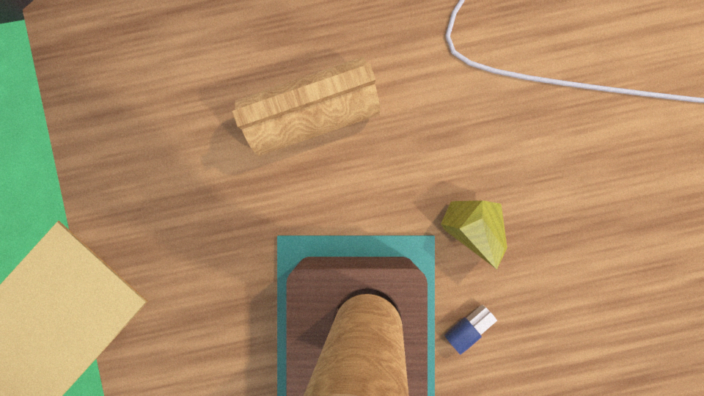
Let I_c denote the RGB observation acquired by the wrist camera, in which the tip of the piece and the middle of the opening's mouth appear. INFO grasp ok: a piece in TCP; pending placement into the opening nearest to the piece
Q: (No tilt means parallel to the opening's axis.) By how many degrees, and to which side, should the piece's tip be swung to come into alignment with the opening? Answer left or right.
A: 6.9 degrees, left
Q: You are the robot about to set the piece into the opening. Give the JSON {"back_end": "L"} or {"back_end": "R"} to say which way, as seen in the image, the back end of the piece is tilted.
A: {"back_end": "L"}
